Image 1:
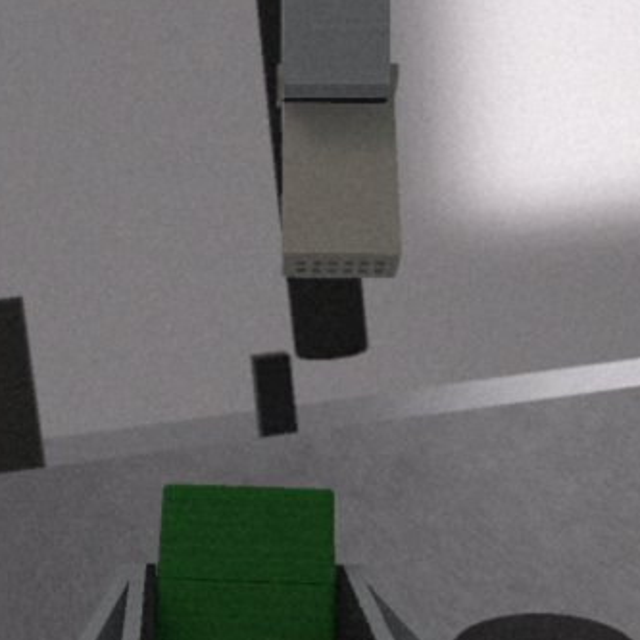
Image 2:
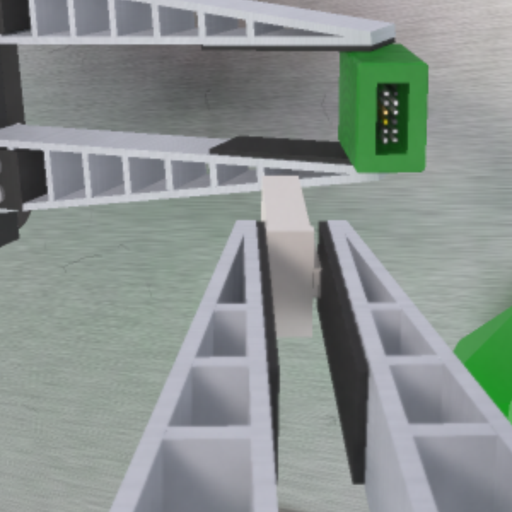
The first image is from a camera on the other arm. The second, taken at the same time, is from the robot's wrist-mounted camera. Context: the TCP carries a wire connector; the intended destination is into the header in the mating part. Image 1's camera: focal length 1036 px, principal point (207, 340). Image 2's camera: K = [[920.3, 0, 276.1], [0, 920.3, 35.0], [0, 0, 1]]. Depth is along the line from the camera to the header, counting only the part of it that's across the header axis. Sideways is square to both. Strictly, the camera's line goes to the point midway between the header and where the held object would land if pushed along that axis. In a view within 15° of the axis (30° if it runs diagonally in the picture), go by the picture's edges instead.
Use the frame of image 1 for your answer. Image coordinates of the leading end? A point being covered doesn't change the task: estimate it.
(340, 267)

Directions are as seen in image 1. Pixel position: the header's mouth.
(248, 501)

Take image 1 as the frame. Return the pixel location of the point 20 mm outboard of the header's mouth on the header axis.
(252, 372)

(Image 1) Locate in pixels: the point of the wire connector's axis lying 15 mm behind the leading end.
(338, 168)

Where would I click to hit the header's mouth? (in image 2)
(392, 118)

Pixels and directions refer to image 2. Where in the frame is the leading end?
(279, 215)

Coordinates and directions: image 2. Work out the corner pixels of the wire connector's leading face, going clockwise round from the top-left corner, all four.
(261, 175), (298, 175), (296, 254), (260, 255)

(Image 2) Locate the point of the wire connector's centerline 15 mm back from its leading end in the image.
(284, 246)

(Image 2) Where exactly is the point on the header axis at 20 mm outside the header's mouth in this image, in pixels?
(414, 146)

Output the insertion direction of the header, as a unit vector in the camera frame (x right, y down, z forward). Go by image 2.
[-0.09, -0.16, 0.98]

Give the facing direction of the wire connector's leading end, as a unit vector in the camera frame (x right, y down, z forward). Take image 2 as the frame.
[-0.05, -0.15, 0.99]

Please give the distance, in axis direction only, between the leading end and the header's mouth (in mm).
24.0

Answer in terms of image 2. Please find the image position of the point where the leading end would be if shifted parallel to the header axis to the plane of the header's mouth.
(268, 174)

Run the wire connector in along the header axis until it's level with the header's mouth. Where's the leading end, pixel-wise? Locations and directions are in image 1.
(342, 441)

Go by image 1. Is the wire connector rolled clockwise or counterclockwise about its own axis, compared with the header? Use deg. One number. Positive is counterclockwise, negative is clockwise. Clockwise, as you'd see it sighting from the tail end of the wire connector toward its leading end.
-0.7

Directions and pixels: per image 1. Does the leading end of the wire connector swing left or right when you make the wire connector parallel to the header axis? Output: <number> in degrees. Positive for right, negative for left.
-0.5

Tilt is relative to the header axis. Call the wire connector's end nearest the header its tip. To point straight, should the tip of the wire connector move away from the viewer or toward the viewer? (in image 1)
toward

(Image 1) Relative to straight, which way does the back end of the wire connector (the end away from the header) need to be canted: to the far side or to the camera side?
Far side

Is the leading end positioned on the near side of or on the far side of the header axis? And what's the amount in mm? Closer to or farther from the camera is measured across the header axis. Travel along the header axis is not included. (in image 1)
25.1 mm to the near side
